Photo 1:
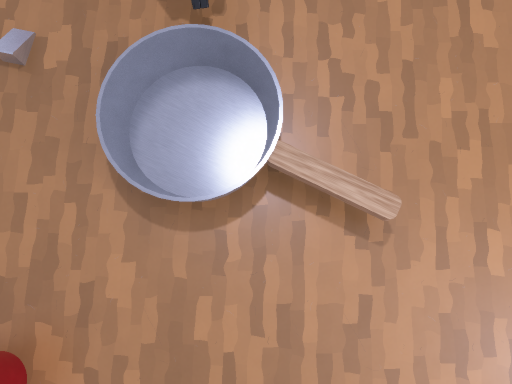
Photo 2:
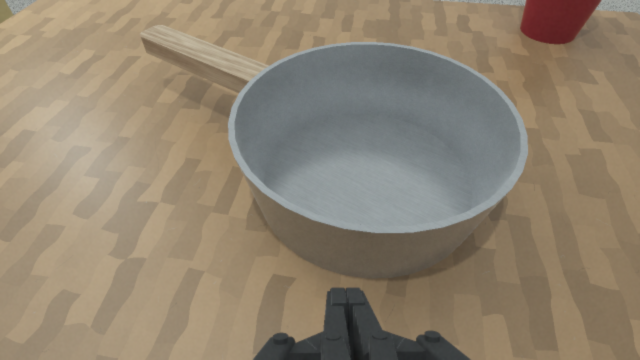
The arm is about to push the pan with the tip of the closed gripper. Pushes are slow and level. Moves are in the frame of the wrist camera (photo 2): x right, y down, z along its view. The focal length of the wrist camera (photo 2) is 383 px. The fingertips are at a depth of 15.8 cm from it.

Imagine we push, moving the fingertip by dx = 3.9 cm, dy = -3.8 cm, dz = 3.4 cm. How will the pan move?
It slides, and turns counterclockwise by about 15° (seen from above).

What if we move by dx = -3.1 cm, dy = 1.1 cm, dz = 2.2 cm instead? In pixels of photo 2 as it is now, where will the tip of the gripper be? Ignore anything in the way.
(277, 325)

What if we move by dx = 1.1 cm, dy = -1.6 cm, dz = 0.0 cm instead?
(372, 278)
